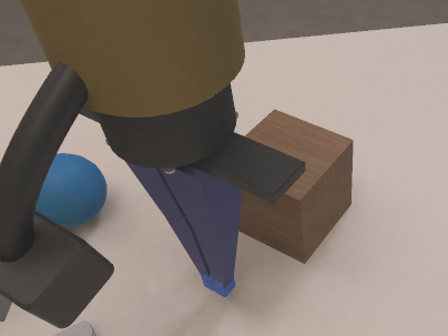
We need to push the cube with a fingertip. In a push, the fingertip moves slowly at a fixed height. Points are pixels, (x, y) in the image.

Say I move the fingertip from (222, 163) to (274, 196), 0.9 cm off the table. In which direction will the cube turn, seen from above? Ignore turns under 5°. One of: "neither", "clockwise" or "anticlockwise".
neither
